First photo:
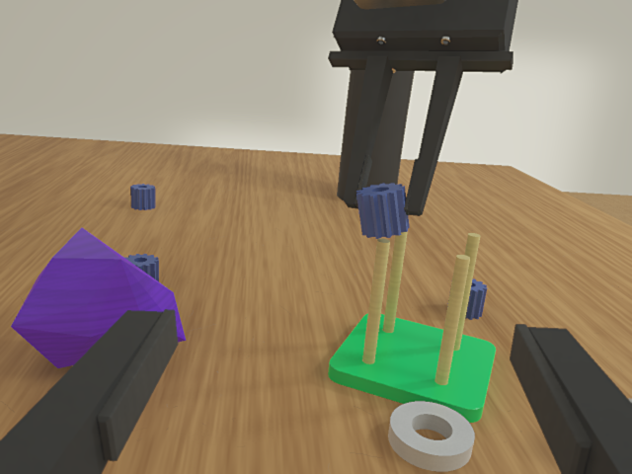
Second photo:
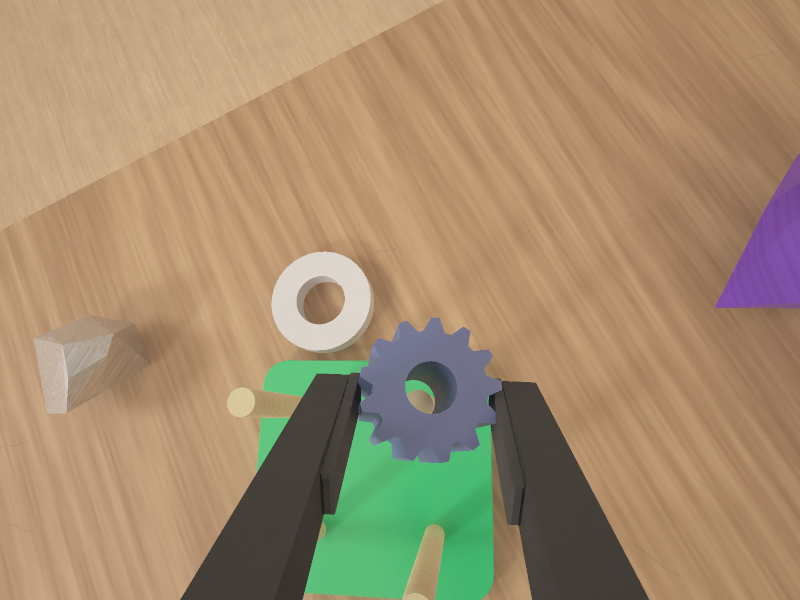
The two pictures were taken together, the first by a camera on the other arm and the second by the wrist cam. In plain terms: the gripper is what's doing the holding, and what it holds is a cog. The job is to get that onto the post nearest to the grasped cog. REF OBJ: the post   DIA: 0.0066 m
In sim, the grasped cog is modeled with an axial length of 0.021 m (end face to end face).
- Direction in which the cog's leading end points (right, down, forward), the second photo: [-0.11, 0.30, 0.95]
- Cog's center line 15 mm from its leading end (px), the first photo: [381, 202]
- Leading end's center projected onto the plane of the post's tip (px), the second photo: [416, 402]
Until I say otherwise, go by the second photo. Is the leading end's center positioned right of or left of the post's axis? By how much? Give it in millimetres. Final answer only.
0.4 mm left
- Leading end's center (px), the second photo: [414, 401]
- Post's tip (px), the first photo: [383, 240]
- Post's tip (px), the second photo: [418, 405]
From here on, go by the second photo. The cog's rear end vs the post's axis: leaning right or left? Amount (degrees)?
12.9° right
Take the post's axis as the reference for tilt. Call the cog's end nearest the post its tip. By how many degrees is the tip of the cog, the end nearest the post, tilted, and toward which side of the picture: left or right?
12.9° to the left
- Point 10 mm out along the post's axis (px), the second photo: [413, 403]
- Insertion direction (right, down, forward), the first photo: [-0.08, 0.94, 0.32]
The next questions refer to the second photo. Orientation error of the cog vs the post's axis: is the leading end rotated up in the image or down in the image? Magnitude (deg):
4.0° down
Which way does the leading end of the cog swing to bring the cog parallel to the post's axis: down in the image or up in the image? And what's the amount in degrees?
4.0° up
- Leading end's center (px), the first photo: [385, 230]
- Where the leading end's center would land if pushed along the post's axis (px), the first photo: [384, 241]
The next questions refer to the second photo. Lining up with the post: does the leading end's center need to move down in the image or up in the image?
Down
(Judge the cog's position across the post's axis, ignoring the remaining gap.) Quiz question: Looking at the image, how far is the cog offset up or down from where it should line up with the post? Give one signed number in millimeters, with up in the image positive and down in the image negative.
+0.6 mm
